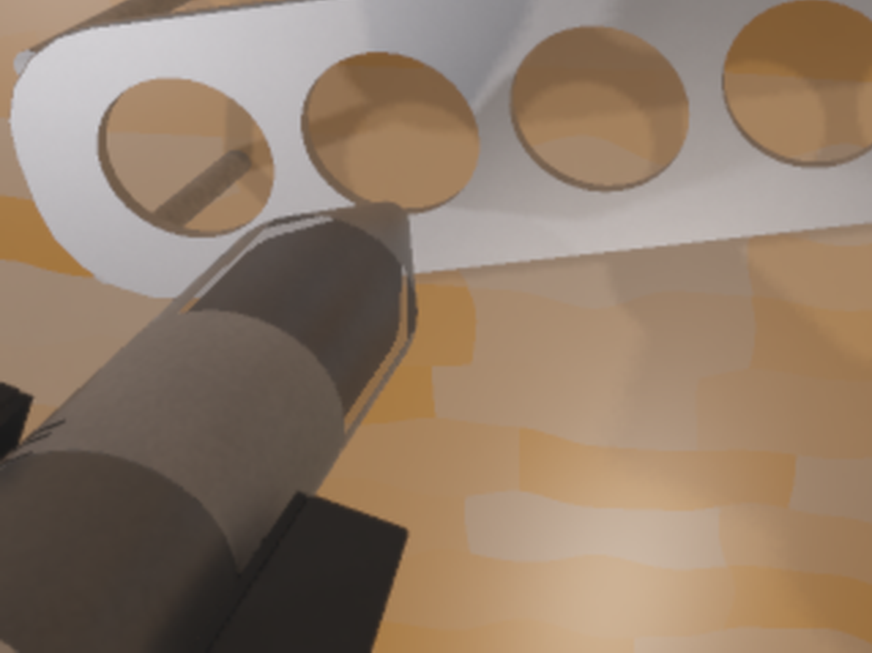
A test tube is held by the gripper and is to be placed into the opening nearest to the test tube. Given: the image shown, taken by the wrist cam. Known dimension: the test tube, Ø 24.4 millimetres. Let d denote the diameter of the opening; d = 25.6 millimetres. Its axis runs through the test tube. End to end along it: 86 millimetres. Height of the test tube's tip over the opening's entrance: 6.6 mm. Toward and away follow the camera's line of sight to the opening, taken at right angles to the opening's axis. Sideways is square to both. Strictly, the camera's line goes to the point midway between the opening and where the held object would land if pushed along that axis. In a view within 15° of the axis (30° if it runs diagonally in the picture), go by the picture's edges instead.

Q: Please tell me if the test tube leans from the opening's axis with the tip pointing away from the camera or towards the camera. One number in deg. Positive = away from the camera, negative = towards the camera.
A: 2

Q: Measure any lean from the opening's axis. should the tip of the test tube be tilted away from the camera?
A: no

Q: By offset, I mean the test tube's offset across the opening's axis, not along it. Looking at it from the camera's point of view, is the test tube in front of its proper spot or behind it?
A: behind

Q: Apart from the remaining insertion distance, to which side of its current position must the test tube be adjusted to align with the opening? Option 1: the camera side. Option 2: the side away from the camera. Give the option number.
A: 1
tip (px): (387, 220)
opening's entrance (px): (390, 135)
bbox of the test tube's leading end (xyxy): [365, 201, 409, 240]
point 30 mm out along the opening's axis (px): (285, 243)
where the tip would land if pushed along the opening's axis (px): (406, 198)
